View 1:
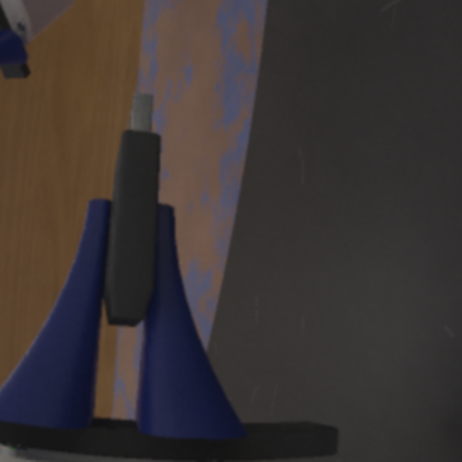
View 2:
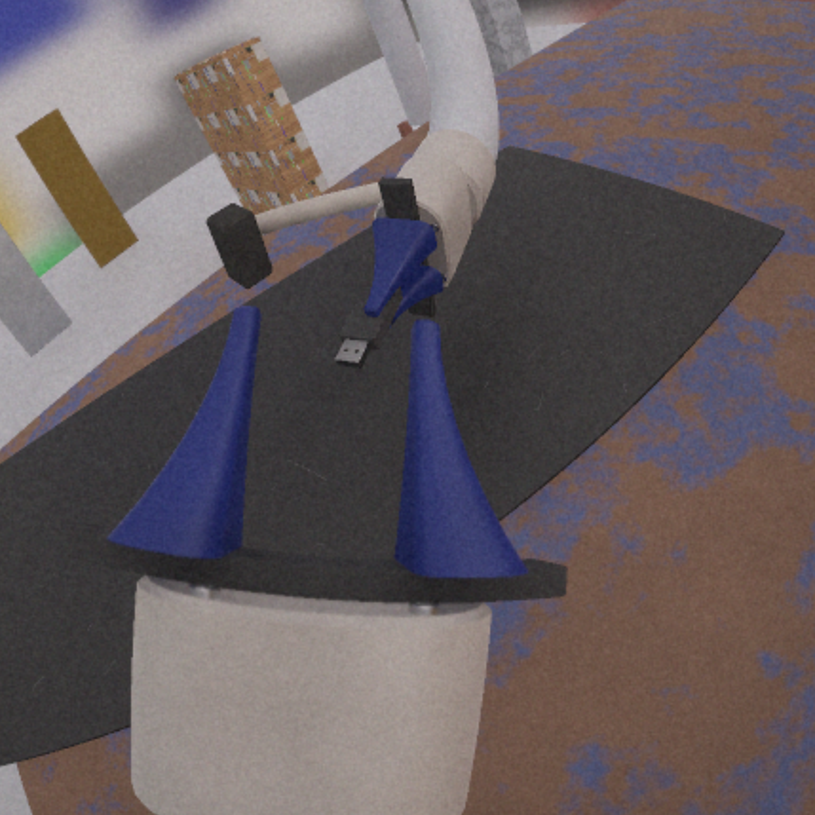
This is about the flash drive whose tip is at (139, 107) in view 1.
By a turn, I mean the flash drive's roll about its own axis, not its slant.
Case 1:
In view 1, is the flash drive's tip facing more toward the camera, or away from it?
away
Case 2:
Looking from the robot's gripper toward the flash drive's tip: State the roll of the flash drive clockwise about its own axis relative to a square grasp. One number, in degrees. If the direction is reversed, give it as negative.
6
